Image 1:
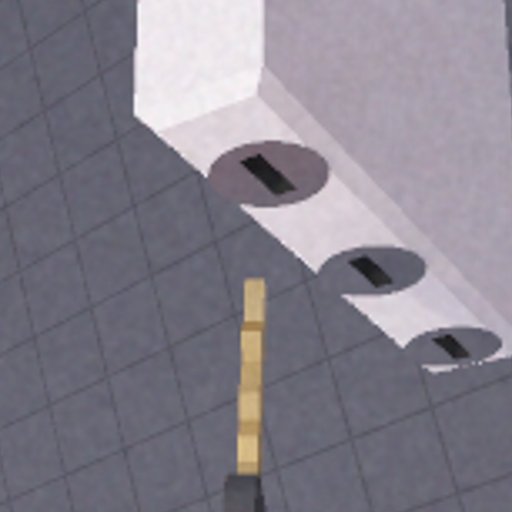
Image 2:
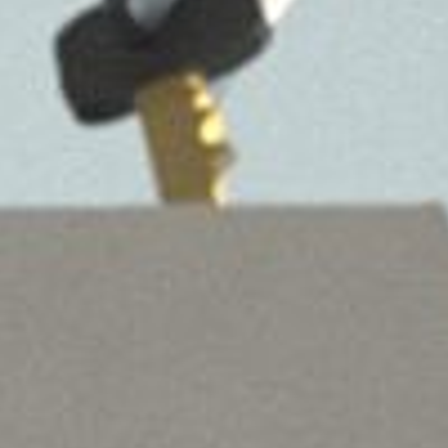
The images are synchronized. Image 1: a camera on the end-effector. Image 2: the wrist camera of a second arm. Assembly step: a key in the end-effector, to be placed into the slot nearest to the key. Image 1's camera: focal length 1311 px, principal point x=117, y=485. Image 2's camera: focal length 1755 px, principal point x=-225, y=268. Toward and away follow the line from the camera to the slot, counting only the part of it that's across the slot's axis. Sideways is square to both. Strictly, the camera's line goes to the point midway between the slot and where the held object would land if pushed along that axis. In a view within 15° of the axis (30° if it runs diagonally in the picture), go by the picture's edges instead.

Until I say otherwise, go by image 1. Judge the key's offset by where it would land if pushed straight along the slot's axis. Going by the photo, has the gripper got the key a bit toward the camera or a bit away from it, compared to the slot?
A bit away from the camera, 1.1 mm.
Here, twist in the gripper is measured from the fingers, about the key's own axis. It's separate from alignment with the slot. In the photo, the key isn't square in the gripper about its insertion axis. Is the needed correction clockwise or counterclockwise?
Clockwise
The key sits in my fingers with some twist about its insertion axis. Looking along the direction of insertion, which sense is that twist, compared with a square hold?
Counterclockwise
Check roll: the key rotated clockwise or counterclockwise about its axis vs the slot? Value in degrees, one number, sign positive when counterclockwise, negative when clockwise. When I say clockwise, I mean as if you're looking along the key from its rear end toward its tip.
-26
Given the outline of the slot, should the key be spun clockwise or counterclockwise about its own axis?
Counterclockwise
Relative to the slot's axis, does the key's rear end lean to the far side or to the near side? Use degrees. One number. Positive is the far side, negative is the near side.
1
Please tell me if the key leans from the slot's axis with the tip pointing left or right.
Right
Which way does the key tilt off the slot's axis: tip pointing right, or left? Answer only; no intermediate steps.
Right
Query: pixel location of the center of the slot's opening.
x=268, y=175
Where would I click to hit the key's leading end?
x=255, y=284
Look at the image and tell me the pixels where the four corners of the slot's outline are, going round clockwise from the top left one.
x=238, y=161, x=260, y=153, x=297, y=189, x=276, y=196
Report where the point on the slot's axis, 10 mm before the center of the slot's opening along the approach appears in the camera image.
x=268, y=250
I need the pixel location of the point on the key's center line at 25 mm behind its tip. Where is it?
x=248, y=490
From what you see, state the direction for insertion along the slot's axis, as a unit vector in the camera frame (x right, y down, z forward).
[0.04, -0.95, 0.32]
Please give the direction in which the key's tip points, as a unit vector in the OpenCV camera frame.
[0.06, -0.95, 0.31]
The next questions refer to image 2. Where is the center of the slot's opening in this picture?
x=234, y=272
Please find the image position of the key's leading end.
x=207, y=206
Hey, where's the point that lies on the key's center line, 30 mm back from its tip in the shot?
x=166, y=66
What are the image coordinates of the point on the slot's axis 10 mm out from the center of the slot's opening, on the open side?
x=217, y=211
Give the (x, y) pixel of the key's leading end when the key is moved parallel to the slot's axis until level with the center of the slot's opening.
x=229, y=289
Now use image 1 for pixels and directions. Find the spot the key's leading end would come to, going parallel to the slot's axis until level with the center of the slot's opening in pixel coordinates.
x=255, y=180
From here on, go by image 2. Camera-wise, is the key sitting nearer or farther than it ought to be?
farther
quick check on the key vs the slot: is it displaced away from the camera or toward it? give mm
away from the camera, 1.7 mm
